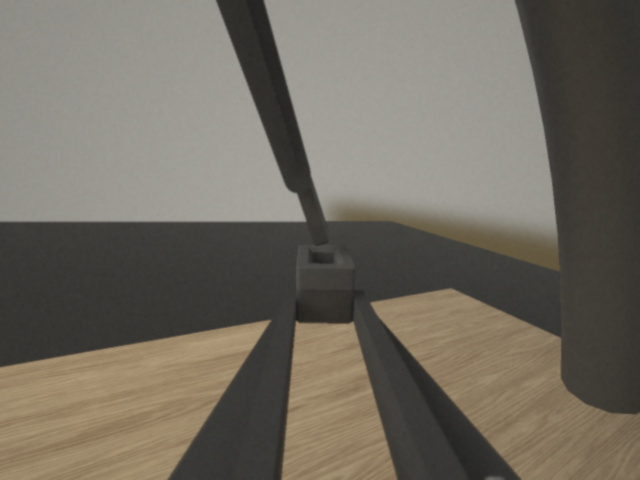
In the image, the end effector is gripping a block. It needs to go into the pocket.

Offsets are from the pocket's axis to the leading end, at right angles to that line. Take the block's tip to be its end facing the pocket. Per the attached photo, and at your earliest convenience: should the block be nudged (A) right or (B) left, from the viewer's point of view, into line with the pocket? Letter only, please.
A
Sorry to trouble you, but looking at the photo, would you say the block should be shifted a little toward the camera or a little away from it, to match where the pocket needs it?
toward
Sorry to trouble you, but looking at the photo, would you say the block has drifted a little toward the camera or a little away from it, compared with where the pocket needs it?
away
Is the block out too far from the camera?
Yes
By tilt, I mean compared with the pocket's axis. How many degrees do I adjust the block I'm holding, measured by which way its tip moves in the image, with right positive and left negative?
-19°
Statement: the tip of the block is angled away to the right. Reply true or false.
true
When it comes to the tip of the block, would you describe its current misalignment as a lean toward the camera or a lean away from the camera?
Away
